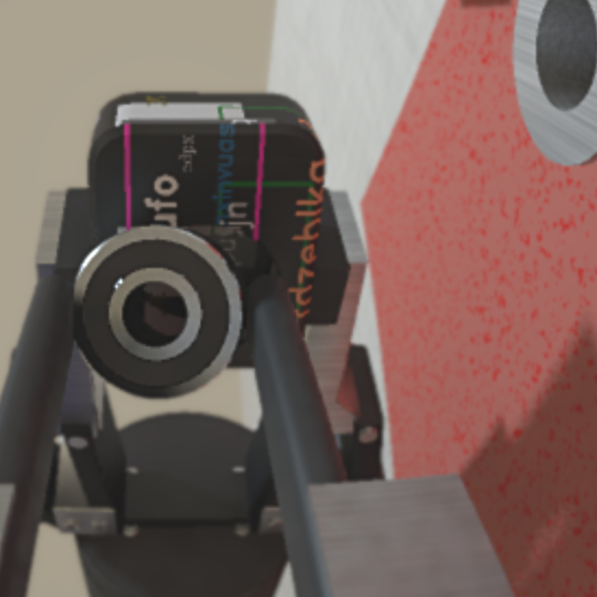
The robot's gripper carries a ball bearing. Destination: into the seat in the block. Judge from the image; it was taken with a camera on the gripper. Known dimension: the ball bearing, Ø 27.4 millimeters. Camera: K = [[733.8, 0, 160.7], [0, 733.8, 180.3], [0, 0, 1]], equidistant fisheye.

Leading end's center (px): (168, 305)
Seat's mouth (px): (203, 293)
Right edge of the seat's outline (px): (279, 288)
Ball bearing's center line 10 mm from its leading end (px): (158, 312)
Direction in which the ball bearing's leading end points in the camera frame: [0.17, 0.07, 0.98]
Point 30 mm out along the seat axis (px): (212, 408)
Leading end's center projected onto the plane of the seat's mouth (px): (167, 281)
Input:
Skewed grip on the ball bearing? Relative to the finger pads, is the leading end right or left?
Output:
Right
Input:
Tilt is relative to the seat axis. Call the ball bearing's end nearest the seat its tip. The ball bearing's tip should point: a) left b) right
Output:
a
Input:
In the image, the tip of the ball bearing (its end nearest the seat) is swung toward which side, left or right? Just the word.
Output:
right
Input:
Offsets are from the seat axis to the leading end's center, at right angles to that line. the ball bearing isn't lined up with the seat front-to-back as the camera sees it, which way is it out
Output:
forward, toward the camera
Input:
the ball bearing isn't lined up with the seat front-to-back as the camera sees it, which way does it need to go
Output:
back, away from the camera
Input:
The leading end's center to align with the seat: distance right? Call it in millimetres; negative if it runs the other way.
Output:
6
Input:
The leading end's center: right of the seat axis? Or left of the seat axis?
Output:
Left
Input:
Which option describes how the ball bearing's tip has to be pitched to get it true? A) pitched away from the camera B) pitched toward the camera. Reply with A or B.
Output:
B
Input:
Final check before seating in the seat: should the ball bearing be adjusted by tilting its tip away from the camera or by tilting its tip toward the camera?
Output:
It should be adjusted by tilting its tip 31° toward the camera.
